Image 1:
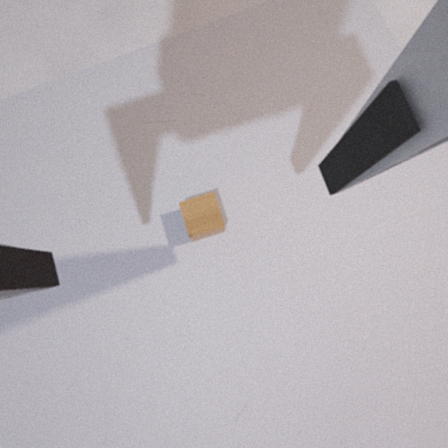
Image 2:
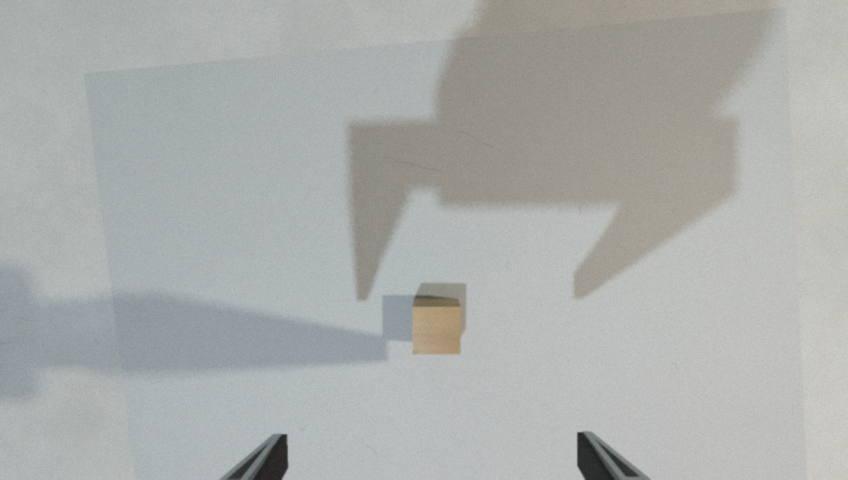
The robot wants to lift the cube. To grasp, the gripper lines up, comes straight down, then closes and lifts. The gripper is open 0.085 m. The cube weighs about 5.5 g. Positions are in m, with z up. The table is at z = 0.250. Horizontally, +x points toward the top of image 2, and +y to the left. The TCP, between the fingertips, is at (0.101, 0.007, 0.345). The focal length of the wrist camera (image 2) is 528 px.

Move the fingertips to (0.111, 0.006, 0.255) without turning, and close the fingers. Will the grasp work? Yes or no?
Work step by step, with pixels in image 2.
Open fingertips: (339, 341) and (523, 339)
Their height above the table: 0.005 m
Way in: clear.
The fingers overlap it by 0.015 m from their tips.
Width at the pads: 0.020 m
Once gripped, the pads press on it head-on.
Weight: about 5.5 g
Center of mass: (436, 325), 0.008 m horizontally from the middle of where it's gripped
The pads can hold that.
Answer: Yes
